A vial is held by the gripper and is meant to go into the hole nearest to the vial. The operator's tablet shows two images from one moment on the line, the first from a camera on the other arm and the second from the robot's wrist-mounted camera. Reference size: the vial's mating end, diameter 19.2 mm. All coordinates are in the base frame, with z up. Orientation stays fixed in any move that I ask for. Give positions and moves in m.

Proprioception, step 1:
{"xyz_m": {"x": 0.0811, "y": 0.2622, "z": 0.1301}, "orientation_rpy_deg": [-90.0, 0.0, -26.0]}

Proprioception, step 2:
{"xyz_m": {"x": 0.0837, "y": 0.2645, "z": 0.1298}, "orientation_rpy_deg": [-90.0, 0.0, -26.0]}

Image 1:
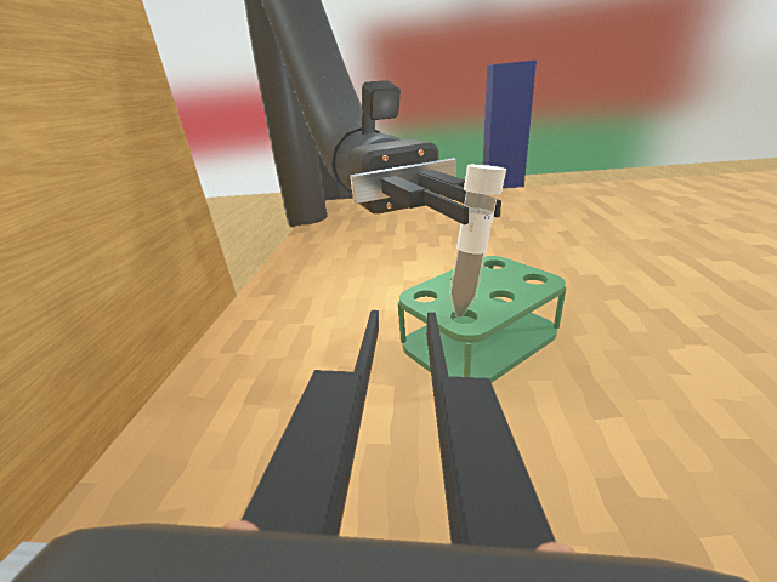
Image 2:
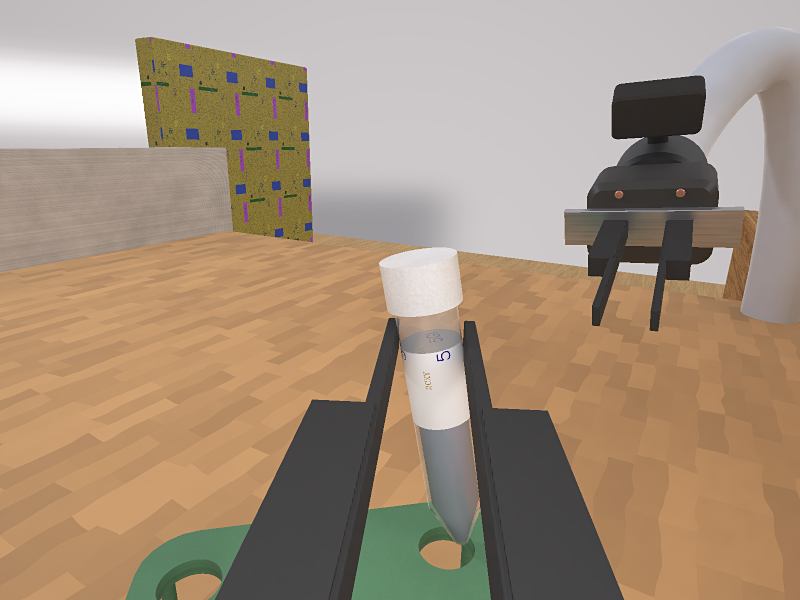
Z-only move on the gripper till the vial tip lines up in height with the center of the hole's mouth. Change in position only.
{"x": 0.0000, "y": 0.0000, "z": -0.0022}
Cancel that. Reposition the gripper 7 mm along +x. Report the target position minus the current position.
{"x": 0.0070, "y": 0.0000, "z": 0.0000}
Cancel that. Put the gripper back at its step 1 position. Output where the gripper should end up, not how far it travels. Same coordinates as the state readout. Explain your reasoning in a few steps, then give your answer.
Now at {"x": 0.0837, "y": 0.2645, "z": 0.1298}
Move by {"x": -0.0026, "y": -0.0023, "z": 0.0003}
x: 0.0837 - 0.0026 = 0.0811
y: 0.2645 - 0.0023 = 0.2622
z: 0.1298 + 0.0003 = 0.1301
So: {"x": 0.0811, "y": 0.2622, "z": 0.1301}
